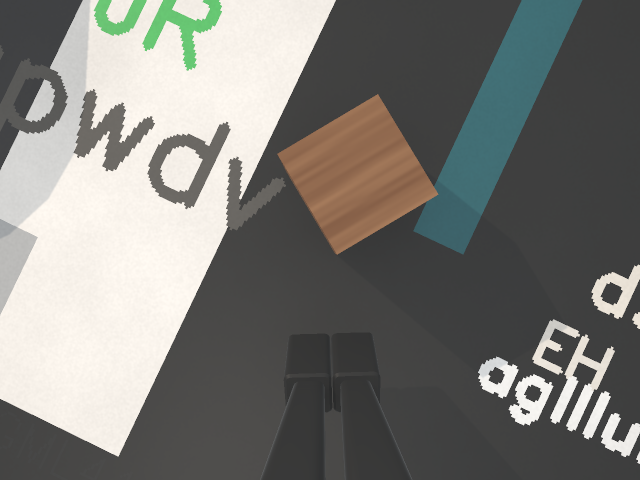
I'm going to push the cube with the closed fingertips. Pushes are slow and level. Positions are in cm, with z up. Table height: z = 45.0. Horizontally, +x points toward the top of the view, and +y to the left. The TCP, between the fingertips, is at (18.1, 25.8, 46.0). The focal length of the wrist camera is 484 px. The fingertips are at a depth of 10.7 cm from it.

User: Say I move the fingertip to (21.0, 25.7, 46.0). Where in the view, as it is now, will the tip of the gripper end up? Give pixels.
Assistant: (337, 223)

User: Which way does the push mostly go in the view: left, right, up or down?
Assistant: up

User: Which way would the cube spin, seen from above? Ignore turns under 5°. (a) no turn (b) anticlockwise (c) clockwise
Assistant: c

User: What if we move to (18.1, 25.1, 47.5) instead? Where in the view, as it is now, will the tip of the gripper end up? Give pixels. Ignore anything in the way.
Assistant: (367, 367)

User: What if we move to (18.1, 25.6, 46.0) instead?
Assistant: (341, 351)

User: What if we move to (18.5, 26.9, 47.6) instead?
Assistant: (272, 351)
